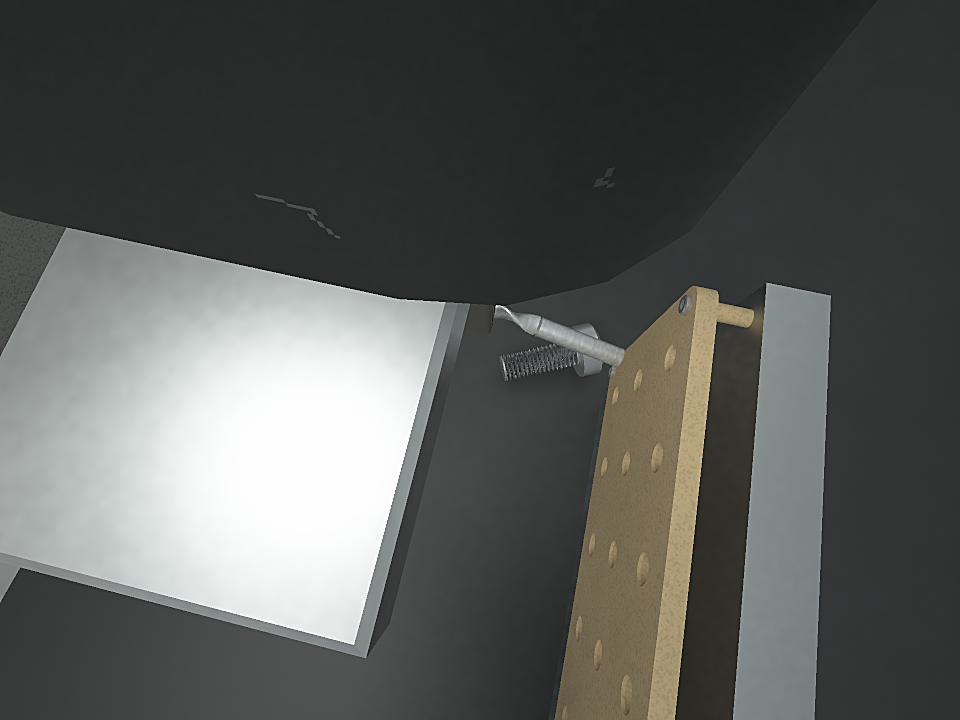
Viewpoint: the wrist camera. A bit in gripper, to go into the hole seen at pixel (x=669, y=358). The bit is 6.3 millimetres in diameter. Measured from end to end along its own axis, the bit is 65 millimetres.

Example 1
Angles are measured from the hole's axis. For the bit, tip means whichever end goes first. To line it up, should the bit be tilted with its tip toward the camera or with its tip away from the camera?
Tilt it 8° with its tip toward the camera.

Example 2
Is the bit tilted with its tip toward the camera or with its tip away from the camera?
It's tilted 8° with its tip away from the camera.

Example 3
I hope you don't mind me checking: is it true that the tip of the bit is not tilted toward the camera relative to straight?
Yes

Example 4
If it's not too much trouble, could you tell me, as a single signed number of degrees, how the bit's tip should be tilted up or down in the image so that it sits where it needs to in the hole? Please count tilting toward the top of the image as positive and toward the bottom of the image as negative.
+9°

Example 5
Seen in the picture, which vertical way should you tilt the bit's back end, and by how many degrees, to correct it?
Down, 9°

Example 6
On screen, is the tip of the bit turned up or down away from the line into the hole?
down

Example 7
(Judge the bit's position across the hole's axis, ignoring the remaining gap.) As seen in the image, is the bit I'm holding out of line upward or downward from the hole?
downward

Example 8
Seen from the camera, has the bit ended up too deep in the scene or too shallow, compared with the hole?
Too deep

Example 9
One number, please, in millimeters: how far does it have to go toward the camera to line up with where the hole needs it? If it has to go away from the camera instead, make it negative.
+18 mm

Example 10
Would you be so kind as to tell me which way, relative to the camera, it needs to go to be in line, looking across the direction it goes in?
Toward the camera
